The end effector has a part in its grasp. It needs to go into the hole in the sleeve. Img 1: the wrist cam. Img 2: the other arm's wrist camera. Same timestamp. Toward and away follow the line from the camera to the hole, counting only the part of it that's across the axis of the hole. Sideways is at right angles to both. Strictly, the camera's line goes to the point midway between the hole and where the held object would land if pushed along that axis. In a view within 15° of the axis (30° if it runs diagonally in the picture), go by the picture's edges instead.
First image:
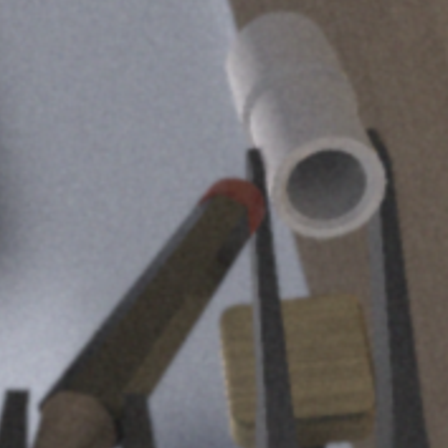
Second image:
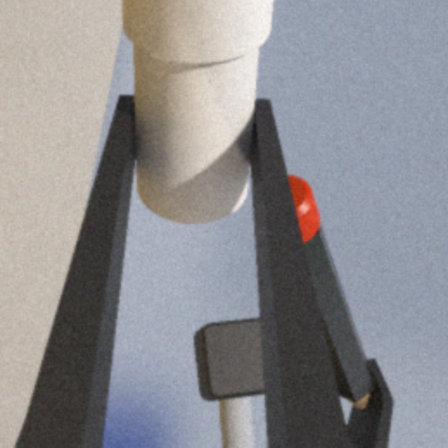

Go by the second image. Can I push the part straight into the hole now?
Not yet. Tilt the part's back end 17° left and 11° to the near side, pivoting on its leading end. Move the part 15.8 mm left and 3.0 mm to the near side. Then slide it straight in.
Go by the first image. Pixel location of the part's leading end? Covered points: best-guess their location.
(235, 204)
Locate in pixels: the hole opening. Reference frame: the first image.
(327, 188)
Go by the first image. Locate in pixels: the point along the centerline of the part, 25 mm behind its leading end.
(196, 259)
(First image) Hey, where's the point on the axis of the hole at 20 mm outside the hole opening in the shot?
(350, 245)
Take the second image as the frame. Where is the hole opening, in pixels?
(192, 183)
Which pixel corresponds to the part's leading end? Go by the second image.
(282, 195)
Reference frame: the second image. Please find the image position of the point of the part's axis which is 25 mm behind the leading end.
(310, 269)
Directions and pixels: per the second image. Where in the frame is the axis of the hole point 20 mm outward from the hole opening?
(190, 263)
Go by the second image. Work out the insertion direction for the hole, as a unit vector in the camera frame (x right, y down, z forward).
[0.02, -0.85, -0.52]
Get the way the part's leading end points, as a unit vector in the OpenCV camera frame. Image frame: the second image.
[-0.30, -0.72, -0.62]
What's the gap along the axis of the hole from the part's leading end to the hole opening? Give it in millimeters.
3.7 mm
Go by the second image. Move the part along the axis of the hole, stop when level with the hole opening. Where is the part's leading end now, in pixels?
(283, 179)
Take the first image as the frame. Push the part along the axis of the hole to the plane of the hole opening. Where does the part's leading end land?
(232, 194)
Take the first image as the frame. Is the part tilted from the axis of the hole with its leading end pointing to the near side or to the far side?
Far side
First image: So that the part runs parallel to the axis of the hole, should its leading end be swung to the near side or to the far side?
Near side
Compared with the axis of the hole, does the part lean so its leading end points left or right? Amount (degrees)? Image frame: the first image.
16° right
